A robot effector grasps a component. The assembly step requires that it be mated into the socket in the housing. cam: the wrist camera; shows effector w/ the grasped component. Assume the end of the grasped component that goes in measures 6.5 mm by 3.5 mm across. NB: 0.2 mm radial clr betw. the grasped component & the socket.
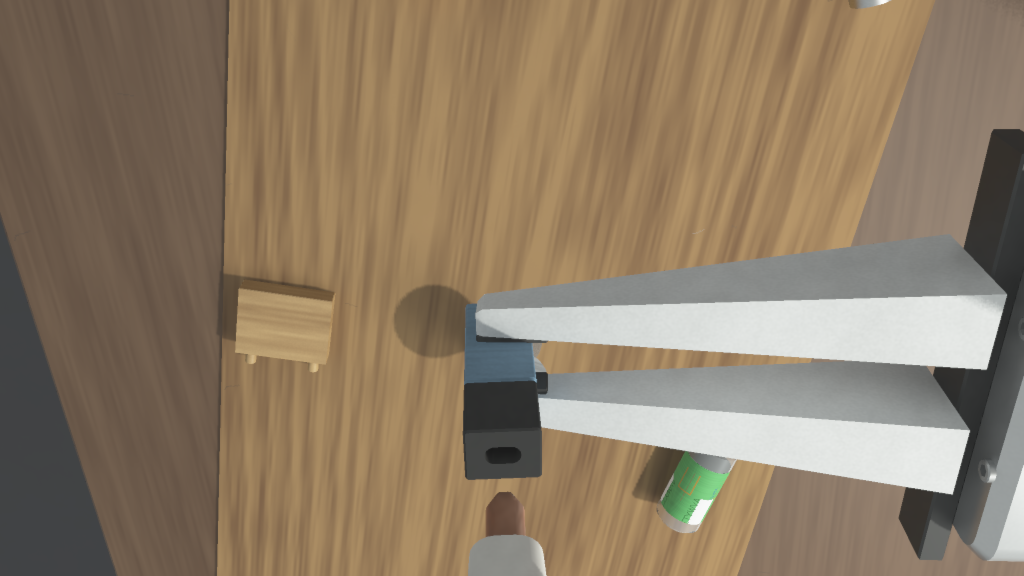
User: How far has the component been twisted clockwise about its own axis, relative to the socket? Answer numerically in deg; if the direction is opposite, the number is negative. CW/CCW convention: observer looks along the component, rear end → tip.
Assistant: -0.3
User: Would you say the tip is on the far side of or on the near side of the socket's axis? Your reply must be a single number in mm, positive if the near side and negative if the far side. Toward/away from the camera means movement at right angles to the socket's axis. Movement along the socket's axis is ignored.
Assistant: +1.3
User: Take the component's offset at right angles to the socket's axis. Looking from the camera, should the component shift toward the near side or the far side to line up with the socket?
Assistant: Far side
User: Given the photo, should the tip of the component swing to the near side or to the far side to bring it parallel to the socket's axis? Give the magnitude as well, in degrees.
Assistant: Far side, 0.3°
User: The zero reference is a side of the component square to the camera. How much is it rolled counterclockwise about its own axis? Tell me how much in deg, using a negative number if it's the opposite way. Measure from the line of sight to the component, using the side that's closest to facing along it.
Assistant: +0.3
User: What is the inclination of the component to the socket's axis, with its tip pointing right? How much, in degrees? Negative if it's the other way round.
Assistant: +0.4
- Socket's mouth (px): x=503, y=455
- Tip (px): x=504, y=495
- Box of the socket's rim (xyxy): [484, 446, 521, 464]
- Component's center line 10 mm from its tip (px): x=505, y=536
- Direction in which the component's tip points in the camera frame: [-0.03, -0.46, 0.89]
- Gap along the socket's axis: 12.5 mm
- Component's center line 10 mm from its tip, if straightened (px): x=506, y=536
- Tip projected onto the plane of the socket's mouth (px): x=502, y=450
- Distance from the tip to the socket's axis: 1.3 mm
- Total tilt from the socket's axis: 0.5°
